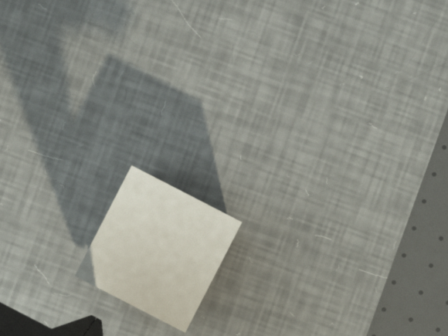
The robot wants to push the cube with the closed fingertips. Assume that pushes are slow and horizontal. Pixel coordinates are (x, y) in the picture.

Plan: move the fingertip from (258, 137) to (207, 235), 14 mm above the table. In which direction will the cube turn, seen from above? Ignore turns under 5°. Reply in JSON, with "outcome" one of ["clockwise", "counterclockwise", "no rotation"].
{"outcome": "clockwise"}
